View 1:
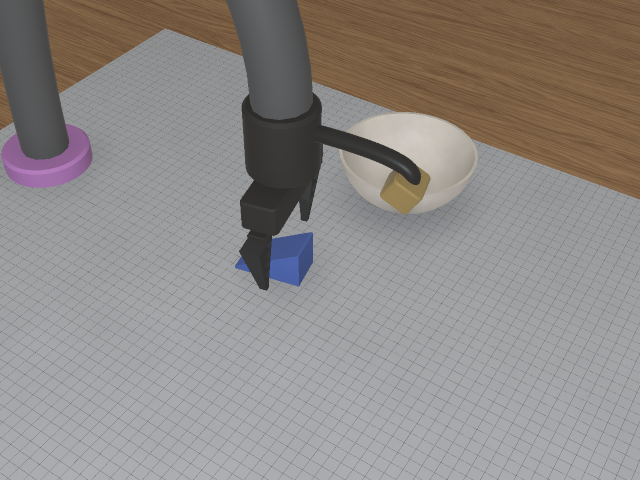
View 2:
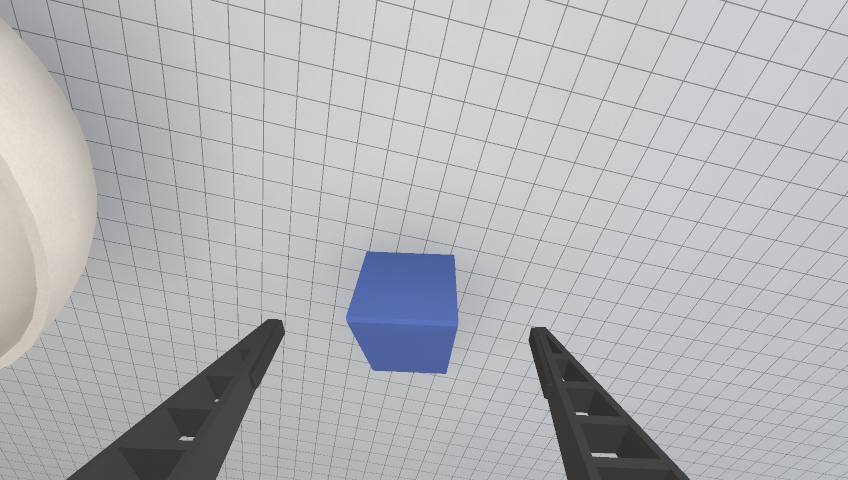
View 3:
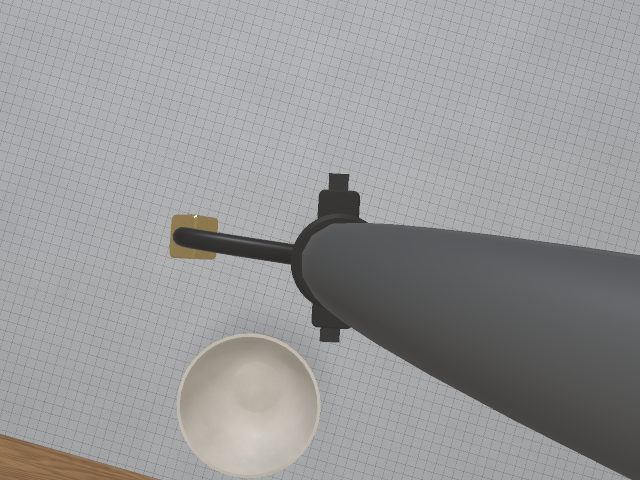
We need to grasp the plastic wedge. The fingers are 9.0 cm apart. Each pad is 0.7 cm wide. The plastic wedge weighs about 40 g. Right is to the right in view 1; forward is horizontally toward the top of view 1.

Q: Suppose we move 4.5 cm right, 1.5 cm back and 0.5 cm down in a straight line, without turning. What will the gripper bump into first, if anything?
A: Nothing
